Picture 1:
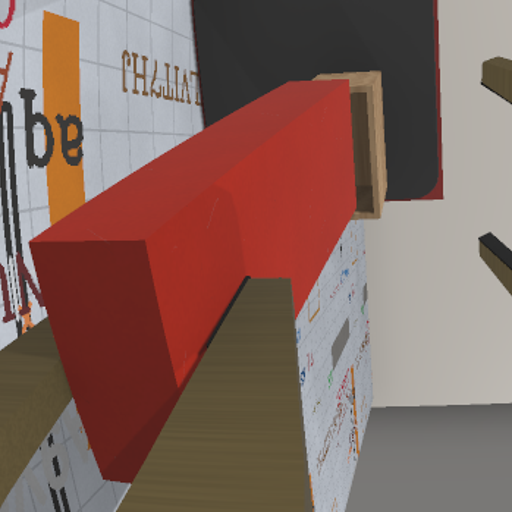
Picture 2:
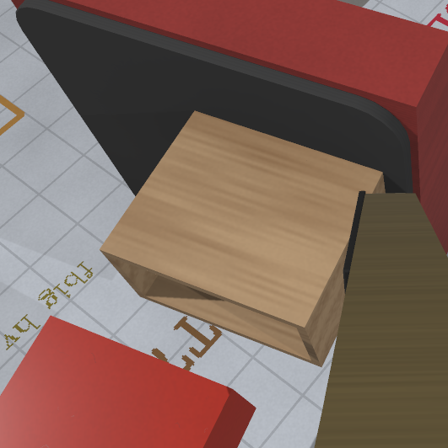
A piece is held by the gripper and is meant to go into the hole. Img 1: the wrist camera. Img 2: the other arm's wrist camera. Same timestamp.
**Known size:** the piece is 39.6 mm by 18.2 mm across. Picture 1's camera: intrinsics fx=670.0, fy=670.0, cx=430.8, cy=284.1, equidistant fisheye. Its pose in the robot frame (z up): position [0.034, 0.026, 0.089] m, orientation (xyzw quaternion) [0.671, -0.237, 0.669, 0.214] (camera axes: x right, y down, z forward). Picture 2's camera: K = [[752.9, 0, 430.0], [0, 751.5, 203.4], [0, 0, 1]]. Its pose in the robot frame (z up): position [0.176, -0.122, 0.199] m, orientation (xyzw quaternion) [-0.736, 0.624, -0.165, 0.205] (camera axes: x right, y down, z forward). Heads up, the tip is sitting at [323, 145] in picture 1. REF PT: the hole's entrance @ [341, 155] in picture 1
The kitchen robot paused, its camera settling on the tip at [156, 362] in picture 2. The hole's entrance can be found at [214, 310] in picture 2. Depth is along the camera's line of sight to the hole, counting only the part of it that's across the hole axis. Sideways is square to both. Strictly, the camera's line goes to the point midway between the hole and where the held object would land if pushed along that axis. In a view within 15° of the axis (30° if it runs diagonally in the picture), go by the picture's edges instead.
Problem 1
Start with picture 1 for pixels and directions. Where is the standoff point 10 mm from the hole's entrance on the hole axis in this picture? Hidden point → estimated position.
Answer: [336, 163]
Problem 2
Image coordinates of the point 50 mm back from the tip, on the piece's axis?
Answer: [273, 197]
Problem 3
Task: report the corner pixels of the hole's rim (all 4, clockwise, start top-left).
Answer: [307, 95], [366, 92], [374, 213], [317, 215]
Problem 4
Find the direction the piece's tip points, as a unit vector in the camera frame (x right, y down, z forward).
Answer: [0.08, -0.43, 0.90]
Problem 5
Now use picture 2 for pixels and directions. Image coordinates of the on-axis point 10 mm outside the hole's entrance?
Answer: [188, 355]
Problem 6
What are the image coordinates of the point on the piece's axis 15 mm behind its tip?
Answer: [116, 435]
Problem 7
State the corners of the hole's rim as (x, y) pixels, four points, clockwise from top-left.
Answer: [111, 257], [296, 327], [311, 360], [144, 296]
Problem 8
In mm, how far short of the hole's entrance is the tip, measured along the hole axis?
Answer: 13.0 mm
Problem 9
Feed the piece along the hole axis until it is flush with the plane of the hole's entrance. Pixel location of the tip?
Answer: [190, 305]
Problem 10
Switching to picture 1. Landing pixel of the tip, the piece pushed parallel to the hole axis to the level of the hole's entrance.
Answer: [329, 135]
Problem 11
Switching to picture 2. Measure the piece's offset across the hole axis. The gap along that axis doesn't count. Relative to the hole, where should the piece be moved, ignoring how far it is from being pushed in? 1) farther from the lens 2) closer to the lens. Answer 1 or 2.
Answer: 2
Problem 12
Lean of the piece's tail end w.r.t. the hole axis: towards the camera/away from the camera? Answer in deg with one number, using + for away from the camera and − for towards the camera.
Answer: 4
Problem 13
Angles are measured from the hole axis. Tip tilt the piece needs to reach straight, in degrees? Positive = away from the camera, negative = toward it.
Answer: +4°
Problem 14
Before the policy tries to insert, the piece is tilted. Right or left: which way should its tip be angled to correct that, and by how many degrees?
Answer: Right, 2 degrees
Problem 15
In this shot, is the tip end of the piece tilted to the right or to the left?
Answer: It's tilted to the left.
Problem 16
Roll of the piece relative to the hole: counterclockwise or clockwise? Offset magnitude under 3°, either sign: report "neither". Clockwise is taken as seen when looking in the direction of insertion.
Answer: neither
